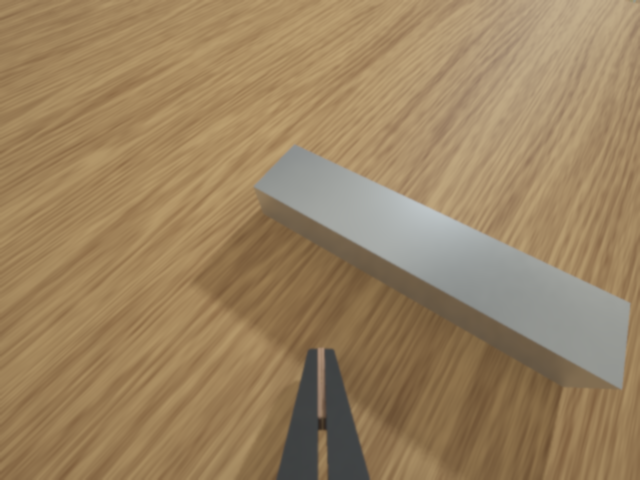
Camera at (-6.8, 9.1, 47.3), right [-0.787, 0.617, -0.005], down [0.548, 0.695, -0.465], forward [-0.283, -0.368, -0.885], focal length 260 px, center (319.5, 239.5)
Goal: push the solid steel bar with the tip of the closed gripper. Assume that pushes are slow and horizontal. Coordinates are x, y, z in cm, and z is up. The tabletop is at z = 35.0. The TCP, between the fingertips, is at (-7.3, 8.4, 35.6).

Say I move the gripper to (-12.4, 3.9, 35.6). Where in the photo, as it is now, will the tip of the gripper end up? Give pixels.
(343, 216)

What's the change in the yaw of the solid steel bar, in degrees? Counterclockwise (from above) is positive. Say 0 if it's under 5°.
-16

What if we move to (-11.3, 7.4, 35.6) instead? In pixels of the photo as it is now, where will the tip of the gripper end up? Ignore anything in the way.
(374, 277)

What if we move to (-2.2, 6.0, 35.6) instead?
(177, 389)

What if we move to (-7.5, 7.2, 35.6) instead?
(306, 326)
